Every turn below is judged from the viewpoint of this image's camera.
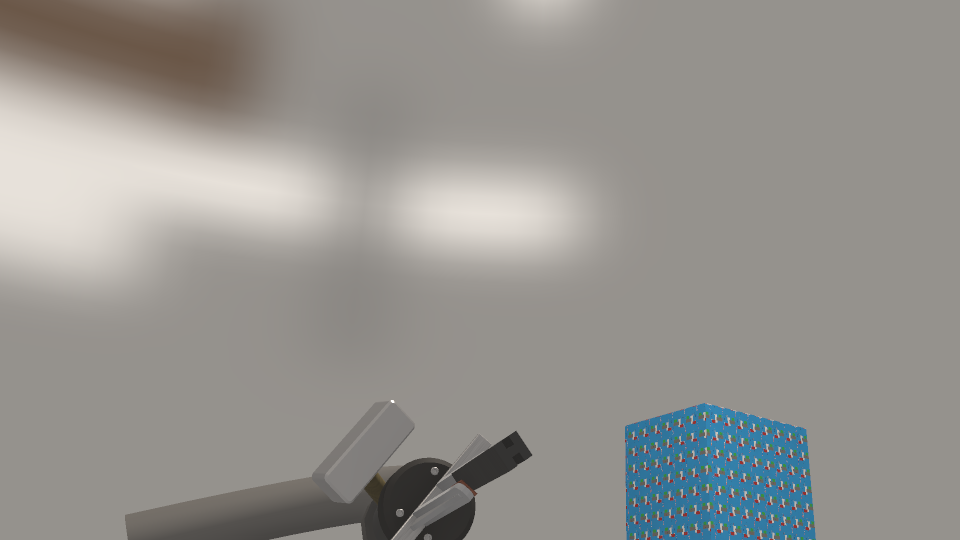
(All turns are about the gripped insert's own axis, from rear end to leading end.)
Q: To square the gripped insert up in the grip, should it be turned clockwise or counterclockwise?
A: counterclockwise
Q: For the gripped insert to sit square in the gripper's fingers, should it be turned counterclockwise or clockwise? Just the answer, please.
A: counterclockwise
